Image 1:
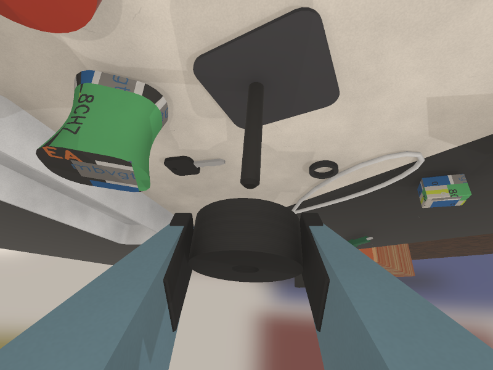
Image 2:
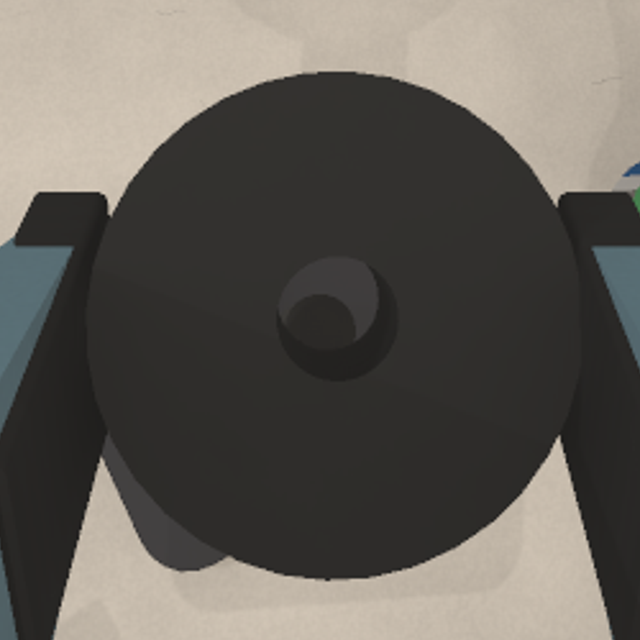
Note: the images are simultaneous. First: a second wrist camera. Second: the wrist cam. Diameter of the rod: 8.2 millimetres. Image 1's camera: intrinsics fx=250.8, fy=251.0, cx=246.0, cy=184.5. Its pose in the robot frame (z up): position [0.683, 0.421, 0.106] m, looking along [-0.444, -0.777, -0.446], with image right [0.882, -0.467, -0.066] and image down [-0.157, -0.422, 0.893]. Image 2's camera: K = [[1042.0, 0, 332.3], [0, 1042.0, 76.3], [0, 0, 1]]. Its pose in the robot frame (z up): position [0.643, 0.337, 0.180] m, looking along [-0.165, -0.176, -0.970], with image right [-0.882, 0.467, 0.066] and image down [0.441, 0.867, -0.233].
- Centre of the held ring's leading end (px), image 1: (247, 223)
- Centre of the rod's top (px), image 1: (249, 186)
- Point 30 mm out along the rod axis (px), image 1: (244, 261)
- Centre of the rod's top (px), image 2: (320, 330)
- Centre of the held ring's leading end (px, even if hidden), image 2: (327, 298)
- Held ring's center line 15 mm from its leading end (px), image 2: (336, 314)
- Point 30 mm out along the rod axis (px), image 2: (340, 332)
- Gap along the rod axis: 14.9 mm
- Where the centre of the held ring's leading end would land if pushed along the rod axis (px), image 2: (319, 301)
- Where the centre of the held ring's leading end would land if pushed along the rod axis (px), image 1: (249, 189)

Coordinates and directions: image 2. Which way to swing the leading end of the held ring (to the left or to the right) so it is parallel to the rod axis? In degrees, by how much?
Left, 1°

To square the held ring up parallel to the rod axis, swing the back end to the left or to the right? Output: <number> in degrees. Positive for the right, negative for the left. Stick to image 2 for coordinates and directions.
+1

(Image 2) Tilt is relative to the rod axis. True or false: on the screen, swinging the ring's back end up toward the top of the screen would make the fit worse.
False

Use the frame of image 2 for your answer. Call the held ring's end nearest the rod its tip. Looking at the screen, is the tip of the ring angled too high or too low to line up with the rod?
Too high

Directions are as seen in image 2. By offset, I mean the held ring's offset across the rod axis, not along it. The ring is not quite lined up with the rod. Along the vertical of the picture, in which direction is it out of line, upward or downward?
Upward

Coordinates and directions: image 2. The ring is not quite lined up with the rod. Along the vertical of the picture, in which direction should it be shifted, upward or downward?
Downward
